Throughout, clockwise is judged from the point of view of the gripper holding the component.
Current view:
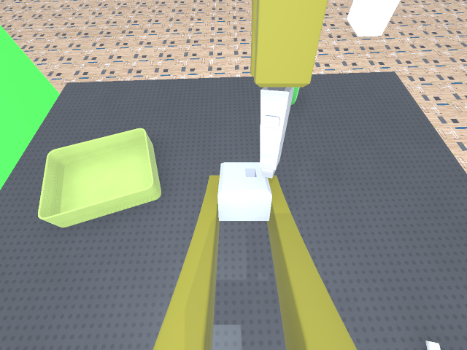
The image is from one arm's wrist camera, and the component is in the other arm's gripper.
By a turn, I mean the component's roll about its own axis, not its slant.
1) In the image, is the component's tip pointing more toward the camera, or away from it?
Away
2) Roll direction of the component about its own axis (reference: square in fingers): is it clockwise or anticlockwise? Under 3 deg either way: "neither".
Clockwise
